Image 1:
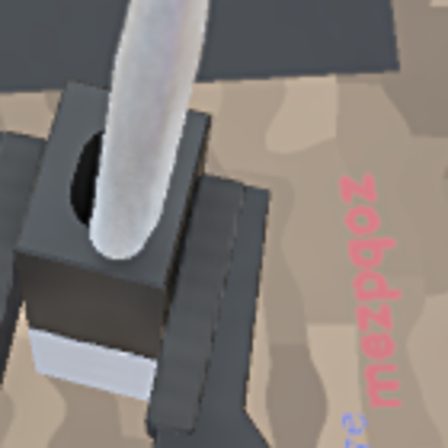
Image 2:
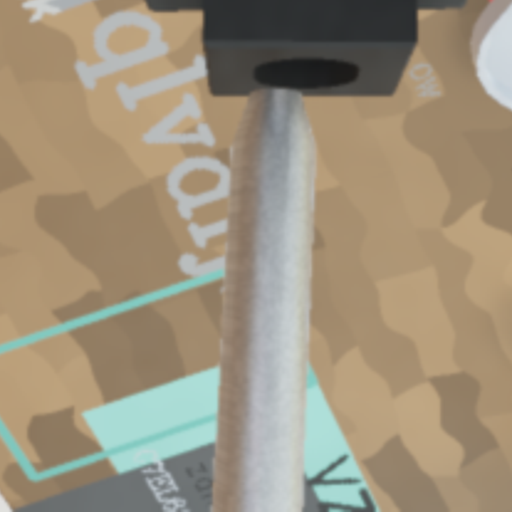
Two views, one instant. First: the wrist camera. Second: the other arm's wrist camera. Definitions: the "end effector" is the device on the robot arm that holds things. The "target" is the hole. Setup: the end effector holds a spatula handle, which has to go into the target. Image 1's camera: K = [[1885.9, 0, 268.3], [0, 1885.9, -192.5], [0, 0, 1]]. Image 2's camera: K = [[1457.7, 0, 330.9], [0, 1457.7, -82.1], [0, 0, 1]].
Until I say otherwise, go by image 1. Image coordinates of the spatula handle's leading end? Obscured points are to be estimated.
(124, 232)
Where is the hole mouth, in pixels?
(114, 179)
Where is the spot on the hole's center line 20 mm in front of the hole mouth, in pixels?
(114, 118)
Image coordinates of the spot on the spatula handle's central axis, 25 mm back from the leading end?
(142, 141)
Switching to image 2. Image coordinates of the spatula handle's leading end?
(275, 93)
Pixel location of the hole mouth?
(306, 74)
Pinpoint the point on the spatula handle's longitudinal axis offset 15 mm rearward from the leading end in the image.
(265, 297)
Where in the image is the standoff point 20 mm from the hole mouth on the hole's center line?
(307, 333)
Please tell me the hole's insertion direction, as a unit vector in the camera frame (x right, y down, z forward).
[-0.01, -0.95, 0.31]
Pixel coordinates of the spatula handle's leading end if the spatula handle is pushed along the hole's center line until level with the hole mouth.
(275, 58)
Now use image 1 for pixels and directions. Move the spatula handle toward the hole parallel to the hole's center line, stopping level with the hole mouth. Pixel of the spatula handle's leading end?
(123, 239)
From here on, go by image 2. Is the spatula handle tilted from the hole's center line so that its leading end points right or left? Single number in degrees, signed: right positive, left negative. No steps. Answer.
+2
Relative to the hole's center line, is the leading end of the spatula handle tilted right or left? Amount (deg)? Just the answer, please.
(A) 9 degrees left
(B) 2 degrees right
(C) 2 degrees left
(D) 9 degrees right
B
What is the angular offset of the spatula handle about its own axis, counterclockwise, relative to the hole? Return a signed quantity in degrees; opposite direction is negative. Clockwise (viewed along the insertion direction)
-16
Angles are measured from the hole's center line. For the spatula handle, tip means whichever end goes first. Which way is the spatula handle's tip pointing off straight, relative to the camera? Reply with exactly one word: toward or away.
toward
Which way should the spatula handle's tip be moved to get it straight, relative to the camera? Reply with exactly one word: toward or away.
away
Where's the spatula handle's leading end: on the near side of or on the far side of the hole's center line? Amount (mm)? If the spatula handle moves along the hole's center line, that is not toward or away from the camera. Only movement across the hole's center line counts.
6 mm to the near side
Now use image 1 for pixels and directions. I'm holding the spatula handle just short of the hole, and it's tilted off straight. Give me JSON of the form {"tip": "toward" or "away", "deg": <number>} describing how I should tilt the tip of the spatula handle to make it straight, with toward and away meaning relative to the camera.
{"tip": "away", "deg": 4}
